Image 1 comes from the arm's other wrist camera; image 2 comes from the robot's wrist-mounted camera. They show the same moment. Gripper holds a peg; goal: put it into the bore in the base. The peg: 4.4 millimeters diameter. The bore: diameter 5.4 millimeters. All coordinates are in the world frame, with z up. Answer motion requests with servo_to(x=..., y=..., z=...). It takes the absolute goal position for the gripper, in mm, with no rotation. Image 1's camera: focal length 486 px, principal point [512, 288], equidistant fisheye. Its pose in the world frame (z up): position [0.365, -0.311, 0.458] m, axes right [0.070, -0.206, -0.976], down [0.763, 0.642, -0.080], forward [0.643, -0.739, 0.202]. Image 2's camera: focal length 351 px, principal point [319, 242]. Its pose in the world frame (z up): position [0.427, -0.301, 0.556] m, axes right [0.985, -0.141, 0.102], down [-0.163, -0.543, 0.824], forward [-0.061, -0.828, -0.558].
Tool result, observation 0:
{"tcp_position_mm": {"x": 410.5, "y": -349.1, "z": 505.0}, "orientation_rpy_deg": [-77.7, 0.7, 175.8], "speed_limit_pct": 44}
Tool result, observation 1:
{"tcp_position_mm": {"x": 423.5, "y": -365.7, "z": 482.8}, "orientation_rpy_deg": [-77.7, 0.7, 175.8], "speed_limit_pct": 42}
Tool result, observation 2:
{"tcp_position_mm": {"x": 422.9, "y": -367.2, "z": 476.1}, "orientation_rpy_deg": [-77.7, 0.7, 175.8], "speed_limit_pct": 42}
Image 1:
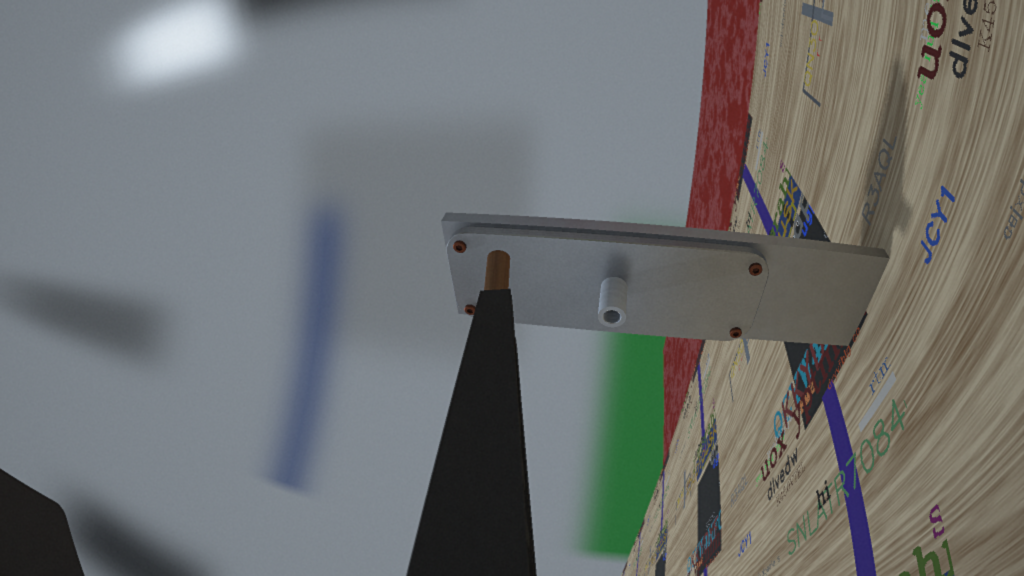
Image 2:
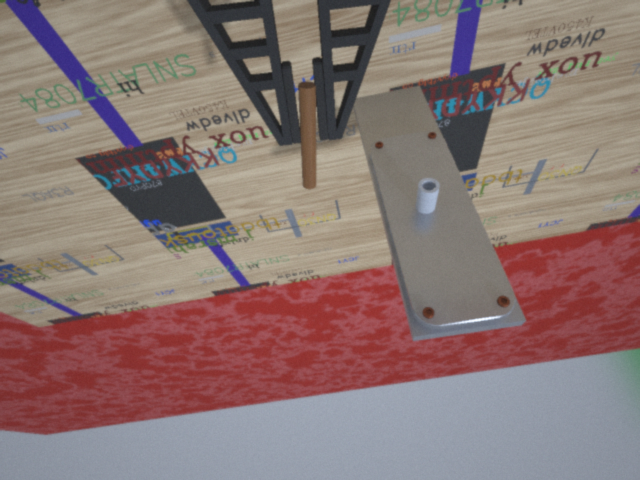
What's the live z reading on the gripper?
476.1 mm

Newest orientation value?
[-77.7, 0.7, 175.8]

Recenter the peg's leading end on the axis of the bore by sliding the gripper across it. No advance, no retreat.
servo_to(x=470.6, y=-367.2, z=453.5)

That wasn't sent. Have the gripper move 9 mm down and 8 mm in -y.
servo_to(x=422.9, y=-375.2, z=467.1)
